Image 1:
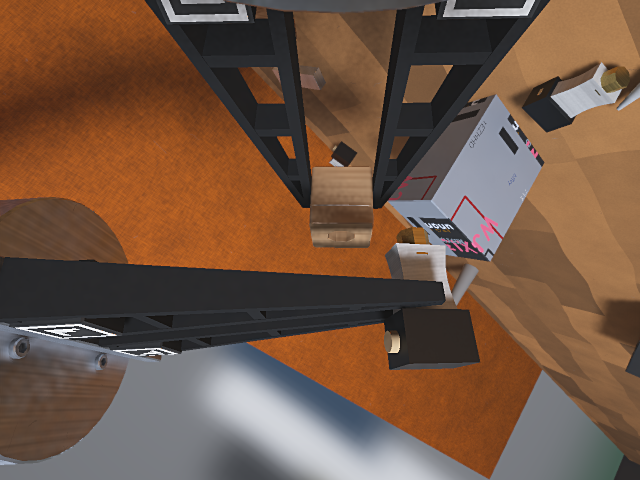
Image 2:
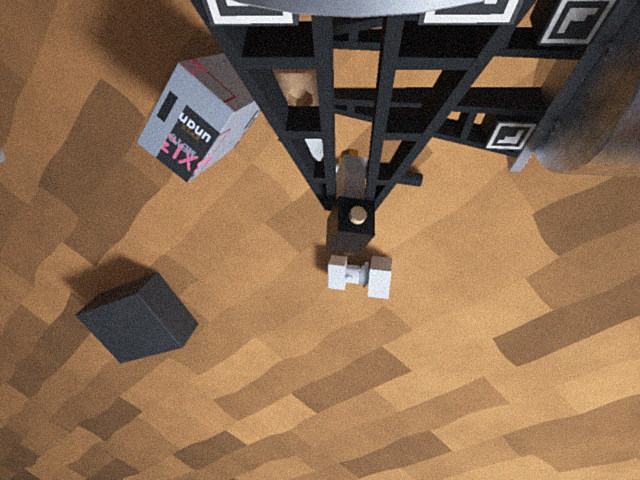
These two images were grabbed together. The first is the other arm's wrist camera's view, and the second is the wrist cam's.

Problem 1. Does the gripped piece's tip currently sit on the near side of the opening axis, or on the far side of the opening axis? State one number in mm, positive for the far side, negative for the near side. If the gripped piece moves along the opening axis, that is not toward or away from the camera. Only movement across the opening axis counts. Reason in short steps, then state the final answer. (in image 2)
Image 2: leading end at [350, 155], opening at [299, 99]
Image 1: leading end at [411, 233], opening at [341, 236]
Let g be the gap along the axis, d the offset away from image 2's camera, and s the offset to the right in image 2
s ≈ 22.2 mm
In image 2 it looks 18.1 mm out along the axis: 0.68 g + 0.73 d - 0.08 s = 18.1
In image 1 it looks 22.1 mm across the axis (right is positive): 1.0 d + 0.09 s = 22.1
Solving: g = 7.6 mm, d = 20.1 mm
=> 20.1
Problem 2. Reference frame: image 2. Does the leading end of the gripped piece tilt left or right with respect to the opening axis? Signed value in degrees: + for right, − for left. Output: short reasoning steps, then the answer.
Leading end at [350, 155]
30 mm back along its center line: [349, 219]
If it were straight, that would be at [348, 216]
The difference has a component of 2.1 px right
At about 2.61 px/mm, that's 2.1 / 2.61 = 0.8 mm
Its rear end leans asin(0.8 / 30) = 2° that way, so its leading end points left
=> -2
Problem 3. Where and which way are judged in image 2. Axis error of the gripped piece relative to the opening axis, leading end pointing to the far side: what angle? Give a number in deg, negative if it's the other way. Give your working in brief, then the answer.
If it were straight, the gripped piece would be seen about 50° from end-on
It's seen about 54° from end-on
Its rear end leans 54 - 50 = 4° to the far side, so its leading end points to the near side
=> -4
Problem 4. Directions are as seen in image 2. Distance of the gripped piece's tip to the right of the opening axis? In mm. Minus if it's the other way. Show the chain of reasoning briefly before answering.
Leading end at [350, 155], opening at [299, 99]
Gap along the axis ≈ 7.5 mm
Pushed straight in, it lands at [351, 141]
Its miss has a component of 55.1 px right
Scale that way ≈ 2.49 px/mm
Offset = 55.1 / 2.49 = 22.1 mm
=> 22.1
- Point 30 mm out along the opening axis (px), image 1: [339, 316]
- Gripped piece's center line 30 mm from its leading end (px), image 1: [427, 329]
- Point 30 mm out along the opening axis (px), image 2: [290, 162]
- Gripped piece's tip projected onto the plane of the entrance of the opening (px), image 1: [410, 212]
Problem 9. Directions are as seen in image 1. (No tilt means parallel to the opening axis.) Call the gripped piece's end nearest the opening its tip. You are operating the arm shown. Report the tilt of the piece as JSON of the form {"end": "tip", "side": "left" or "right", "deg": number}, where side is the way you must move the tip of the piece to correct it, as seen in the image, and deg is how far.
{"end": "tip", "side": "right", "deg": 5}
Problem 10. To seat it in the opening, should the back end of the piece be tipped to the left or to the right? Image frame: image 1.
left
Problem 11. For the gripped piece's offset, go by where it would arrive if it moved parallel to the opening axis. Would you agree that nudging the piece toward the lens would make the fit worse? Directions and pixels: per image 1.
Yes
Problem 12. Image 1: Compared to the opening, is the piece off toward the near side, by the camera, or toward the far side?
Toward the near side, 18.2 mm.
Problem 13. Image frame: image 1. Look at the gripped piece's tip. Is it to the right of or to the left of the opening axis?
Right
